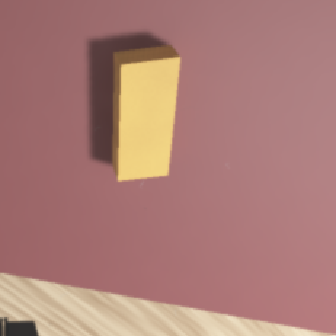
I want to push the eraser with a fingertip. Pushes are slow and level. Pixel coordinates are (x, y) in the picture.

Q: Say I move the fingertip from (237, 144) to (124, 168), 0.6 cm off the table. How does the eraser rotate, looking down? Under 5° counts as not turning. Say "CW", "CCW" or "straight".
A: CW
